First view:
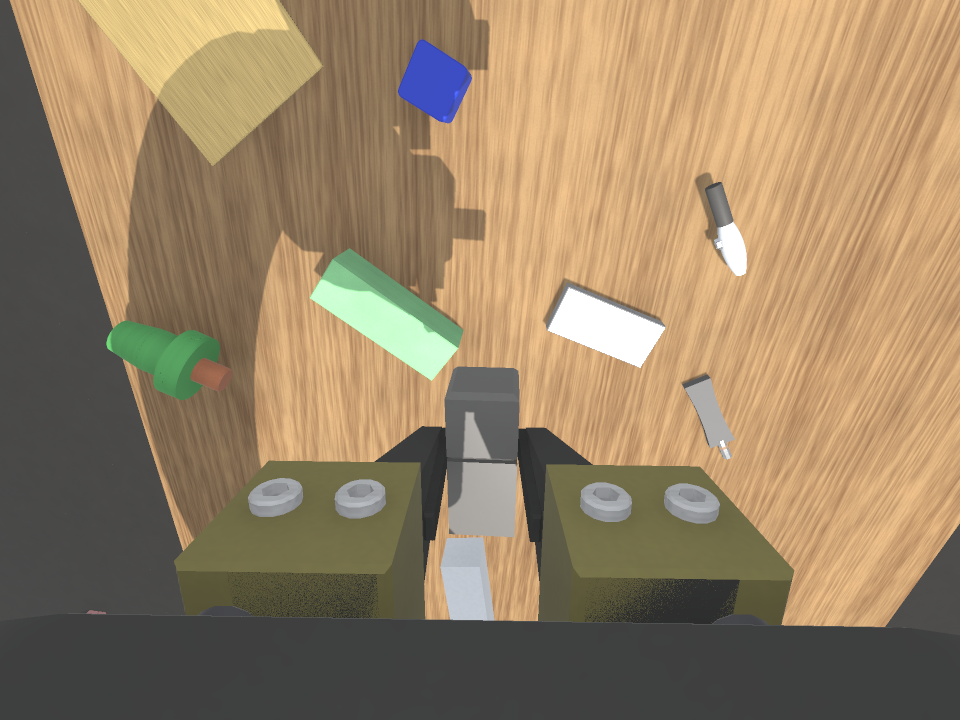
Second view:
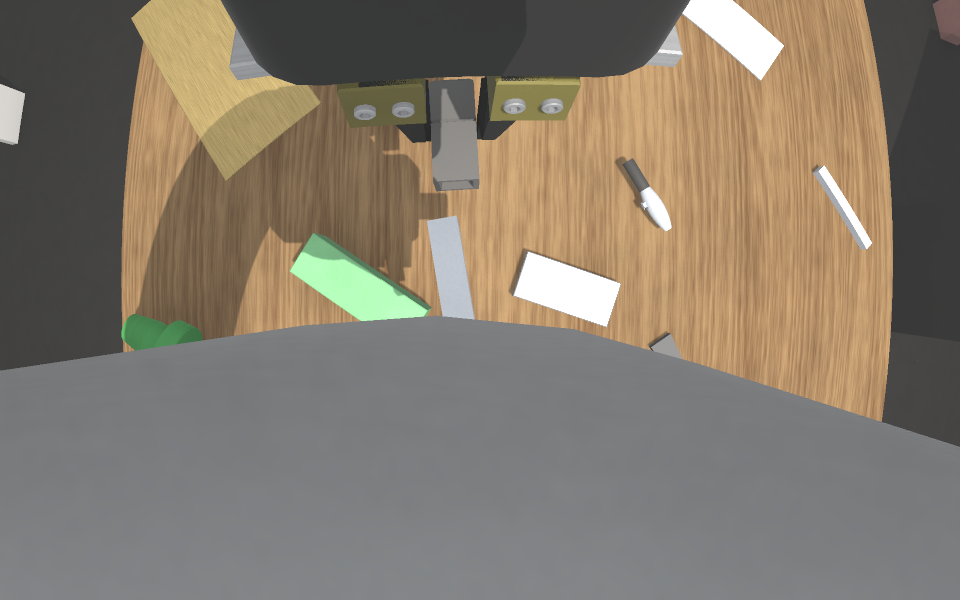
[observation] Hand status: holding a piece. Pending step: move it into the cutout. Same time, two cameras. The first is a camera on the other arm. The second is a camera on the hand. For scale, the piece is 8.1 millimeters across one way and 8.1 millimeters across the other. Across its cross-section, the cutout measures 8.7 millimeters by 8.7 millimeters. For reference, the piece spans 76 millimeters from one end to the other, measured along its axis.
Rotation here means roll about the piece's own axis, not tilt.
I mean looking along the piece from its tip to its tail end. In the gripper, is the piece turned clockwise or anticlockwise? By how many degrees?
0°
